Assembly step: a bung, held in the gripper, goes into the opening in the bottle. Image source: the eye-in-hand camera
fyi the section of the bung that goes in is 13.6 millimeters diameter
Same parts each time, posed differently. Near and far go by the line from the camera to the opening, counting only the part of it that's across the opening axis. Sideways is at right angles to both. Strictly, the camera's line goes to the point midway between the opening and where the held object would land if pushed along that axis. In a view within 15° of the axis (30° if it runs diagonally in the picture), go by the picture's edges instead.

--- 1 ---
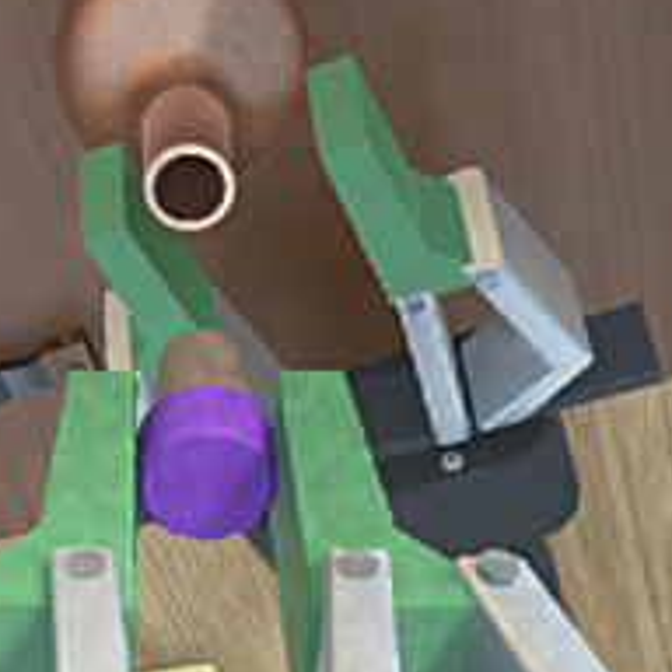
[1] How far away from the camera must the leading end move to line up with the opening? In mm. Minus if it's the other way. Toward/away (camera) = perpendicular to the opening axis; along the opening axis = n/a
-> 0

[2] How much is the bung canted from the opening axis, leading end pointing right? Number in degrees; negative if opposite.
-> 0

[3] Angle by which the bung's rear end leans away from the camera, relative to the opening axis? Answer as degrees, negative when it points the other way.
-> 0
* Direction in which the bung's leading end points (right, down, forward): [-0.01, -0.59, 0.81]

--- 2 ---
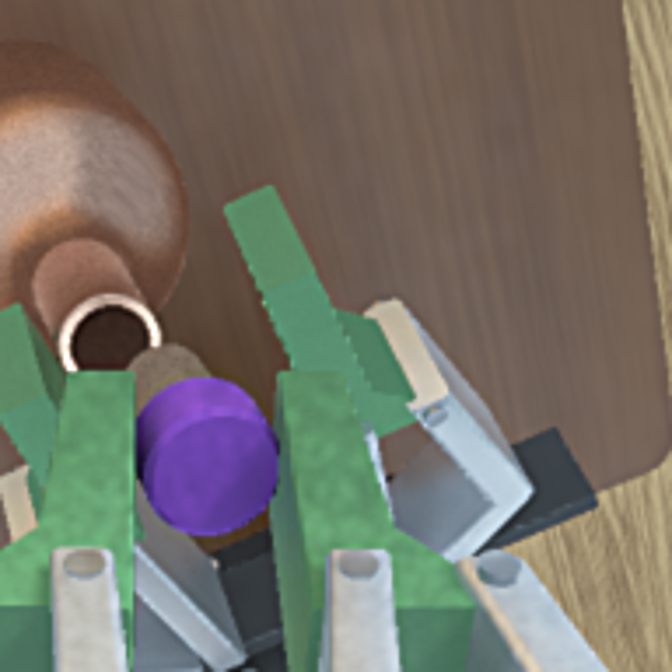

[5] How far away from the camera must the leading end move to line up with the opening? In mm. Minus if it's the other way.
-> 1

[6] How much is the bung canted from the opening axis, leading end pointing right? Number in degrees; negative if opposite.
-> 0

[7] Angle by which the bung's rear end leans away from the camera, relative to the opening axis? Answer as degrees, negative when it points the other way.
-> 0
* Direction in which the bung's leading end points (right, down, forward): [-0.21, -0.45, 0.87]

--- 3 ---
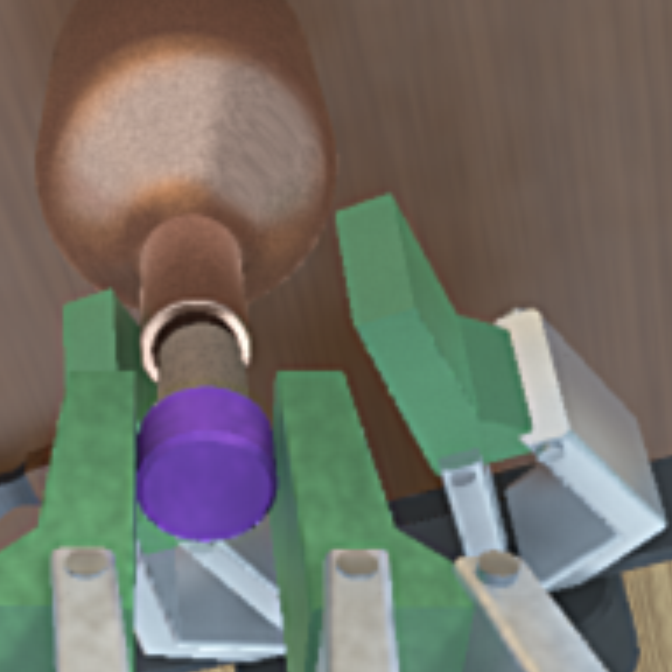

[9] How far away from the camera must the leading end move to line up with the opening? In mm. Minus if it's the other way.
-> 4

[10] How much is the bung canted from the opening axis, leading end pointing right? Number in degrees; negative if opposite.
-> 1

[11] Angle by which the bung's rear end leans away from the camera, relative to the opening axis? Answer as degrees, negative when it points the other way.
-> 3
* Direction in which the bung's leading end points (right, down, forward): [0.00, -0.63, 0.78]

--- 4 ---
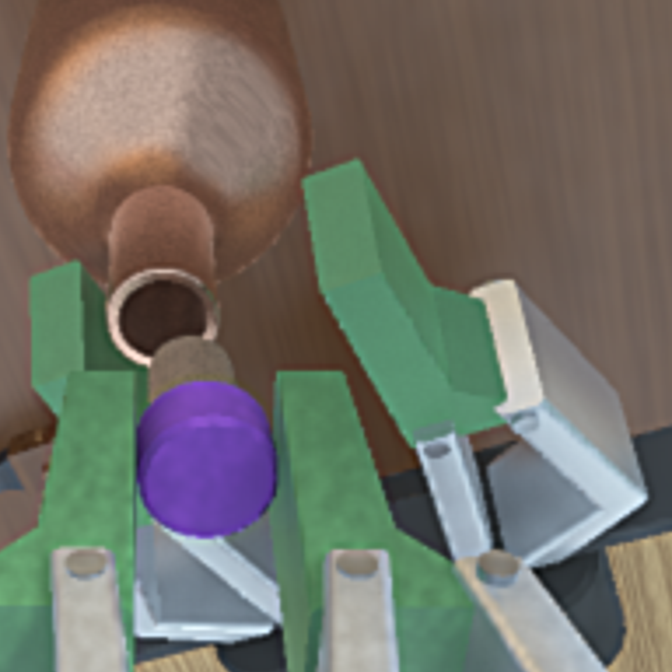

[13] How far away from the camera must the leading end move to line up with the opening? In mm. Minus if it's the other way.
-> -4

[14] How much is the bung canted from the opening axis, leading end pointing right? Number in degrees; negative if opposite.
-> -3

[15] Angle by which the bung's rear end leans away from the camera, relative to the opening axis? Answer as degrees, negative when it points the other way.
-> -4
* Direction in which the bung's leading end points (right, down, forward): [-0.06, -0.52, 0.85]

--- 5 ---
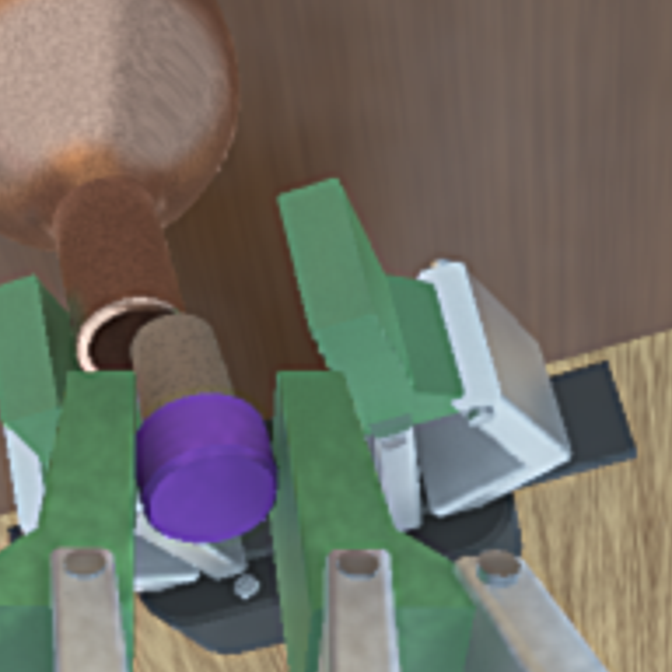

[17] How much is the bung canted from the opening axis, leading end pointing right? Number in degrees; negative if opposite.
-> 0

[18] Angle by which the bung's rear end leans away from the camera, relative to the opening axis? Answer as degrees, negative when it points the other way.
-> 0
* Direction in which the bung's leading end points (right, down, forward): [-0.16, -0.72, 0.68]

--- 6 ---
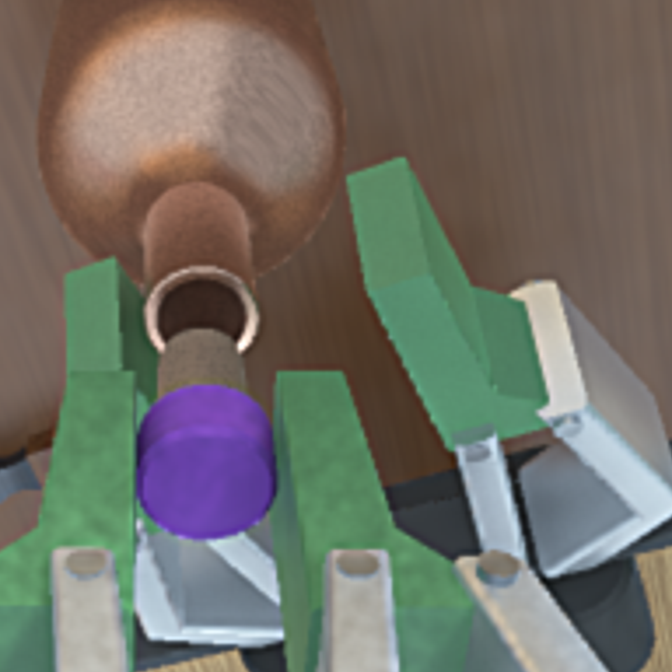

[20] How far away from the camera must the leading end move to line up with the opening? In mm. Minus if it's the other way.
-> -4

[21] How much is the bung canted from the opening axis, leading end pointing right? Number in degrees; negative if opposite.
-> 0

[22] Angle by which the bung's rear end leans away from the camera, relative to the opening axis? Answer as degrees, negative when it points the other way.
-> 0
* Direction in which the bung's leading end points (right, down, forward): [0.00, -0.59, 0.81]

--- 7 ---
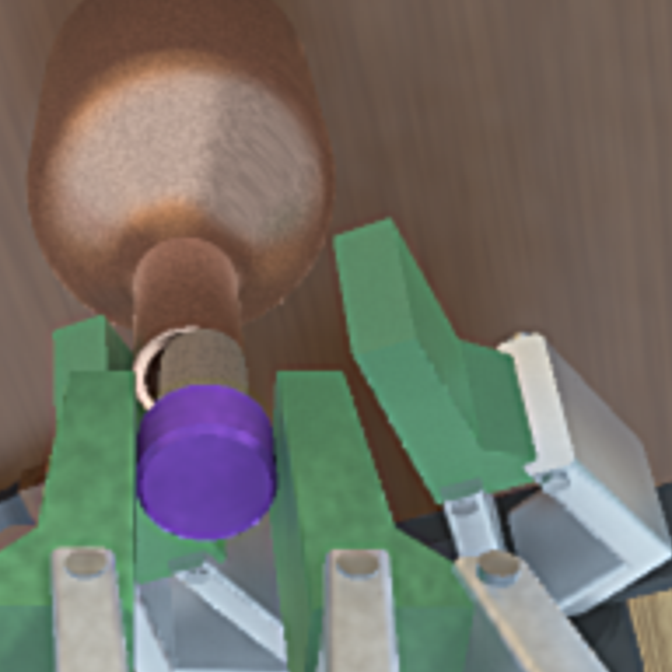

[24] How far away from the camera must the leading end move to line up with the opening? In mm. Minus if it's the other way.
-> 3

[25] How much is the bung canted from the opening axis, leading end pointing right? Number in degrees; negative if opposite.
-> 1

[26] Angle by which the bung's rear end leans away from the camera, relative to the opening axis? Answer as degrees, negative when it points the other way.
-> 0
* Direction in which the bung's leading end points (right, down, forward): [0.01, -0.58, 0.81]

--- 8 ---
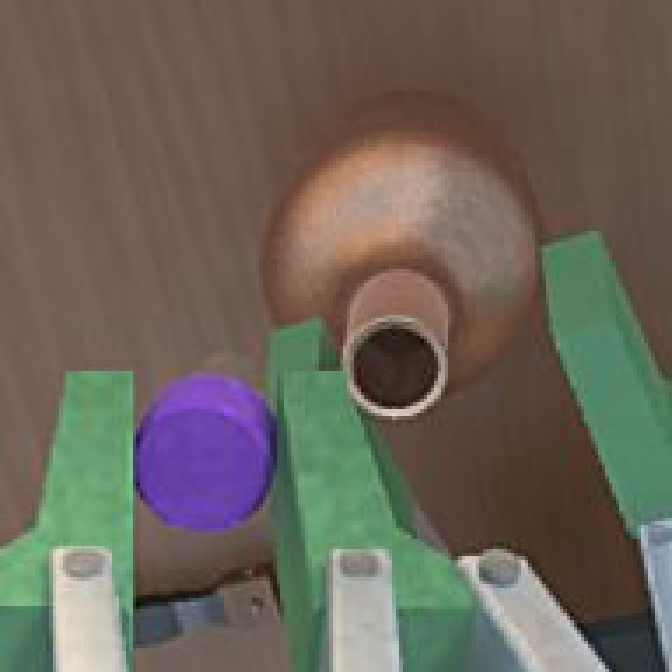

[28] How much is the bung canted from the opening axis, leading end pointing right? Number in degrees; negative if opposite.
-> -1

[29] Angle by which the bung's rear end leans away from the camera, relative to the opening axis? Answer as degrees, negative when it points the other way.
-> 0
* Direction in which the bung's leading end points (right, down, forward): [0.17, -0.38, 0.91]
